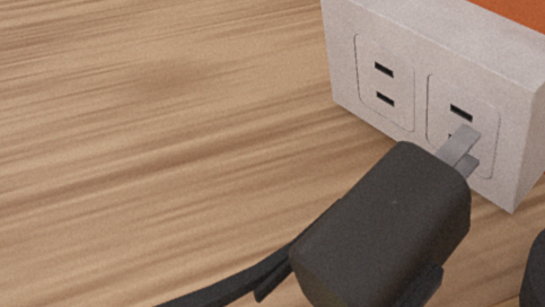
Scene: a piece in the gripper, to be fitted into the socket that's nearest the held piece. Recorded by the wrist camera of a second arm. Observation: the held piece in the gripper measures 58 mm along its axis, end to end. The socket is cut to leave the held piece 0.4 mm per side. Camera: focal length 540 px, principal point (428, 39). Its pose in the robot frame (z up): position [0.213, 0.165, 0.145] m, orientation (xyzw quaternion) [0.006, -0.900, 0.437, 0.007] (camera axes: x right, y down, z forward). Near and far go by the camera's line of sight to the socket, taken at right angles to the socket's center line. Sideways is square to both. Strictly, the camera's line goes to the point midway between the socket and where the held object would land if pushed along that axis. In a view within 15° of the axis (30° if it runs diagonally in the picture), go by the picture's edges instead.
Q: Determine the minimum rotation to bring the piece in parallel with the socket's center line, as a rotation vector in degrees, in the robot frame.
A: [3, -3, 0]
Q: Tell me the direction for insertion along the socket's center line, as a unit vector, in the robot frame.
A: [-0.61, -0.79, 0.00]
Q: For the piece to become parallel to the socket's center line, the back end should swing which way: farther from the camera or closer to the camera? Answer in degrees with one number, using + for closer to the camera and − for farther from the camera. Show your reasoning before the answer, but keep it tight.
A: If it were straight, the piece would be seen about 55° from end-on
It's seen about 59° from end-on
Its back end leans 59 - 55 = 4° farther from the camera, so its leading end points closer to the camera
Answer: 4
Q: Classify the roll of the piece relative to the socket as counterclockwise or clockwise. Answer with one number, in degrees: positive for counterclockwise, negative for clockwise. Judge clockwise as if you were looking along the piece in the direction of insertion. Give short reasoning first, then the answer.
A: Across its leading end, its midline runs from (463, 138) to (481, 148)
Matched to the socket, that would run from (463, 138) to (481, 148)
So it's rolled about 0°
Answer: 0
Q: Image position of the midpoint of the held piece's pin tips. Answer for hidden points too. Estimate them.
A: (472, 143)
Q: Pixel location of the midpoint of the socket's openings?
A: (460, 128)
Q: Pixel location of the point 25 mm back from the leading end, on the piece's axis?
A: (418, 204)
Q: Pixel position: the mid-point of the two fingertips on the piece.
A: (392, 234)
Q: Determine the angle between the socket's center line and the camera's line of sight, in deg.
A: 55
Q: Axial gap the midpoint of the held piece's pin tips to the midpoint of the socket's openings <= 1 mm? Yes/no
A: Yes
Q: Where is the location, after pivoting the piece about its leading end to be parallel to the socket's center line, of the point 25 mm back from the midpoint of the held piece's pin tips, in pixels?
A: (418, 200)
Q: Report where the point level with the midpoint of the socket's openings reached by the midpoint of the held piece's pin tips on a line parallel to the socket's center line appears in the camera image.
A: (473, 141)
